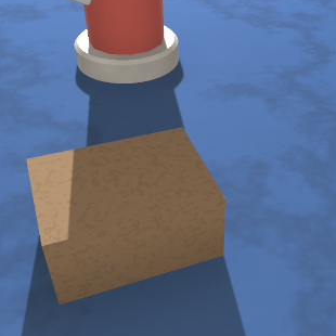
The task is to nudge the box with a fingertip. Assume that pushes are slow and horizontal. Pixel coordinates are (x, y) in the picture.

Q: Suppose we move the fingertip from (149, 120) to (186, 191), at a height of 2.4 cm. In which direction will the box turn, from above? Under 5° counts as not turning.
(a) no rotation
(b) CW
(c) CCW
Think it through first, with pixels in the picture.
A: In the picture, it goes mostly down.
The center of mass is at (126, 207).
The push's line passes right of the center of mass.
Pushing down, right of the center of mass, turns it clockwise.
Answer: b
